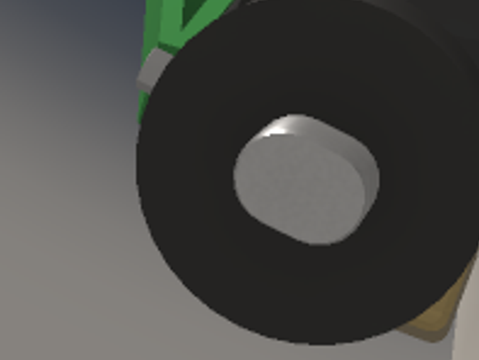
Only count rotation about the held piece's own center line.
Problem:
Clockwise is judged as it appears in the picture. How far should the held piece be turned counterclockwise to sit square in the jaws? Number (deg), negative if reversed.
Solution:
7

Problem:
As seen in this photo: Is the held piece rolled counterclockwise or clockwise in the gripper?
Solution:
Clockwise
